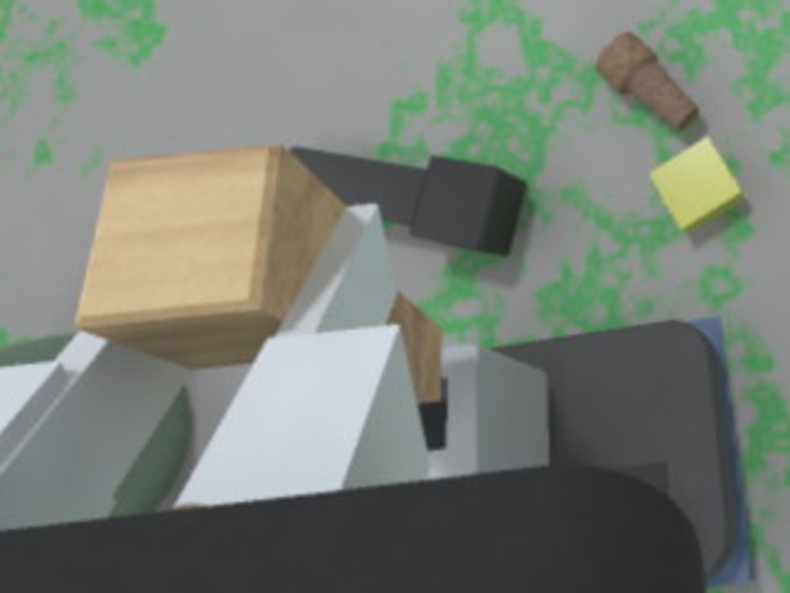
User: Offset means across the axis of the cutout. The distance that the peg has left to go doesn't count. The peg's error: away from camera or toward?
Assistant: Toward the camera.
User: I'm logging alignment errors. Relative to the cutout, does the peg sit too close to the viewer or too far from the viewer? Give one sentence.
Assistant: It sits too close to the viewer.
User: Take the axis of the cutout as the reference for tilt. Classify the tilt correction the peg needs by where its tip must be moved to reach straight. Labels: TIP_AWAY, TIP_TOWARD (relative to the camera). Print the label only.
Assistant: TIP_TOWARD
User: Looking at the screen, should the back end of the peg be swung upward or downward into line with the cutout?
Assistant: downward
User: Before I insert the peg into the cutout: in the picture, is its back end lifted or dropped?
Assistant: Lifted
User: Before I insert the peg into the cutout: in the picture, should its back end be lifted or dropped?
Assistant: Dropped
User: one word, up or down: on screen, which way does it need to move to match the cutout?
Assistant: down
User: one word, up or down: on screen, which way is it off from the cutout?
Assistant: up
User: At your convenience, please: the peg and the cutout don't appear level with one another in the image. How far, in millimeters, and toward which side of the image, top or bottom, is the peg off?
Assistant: Toward the top, 8.7 mm
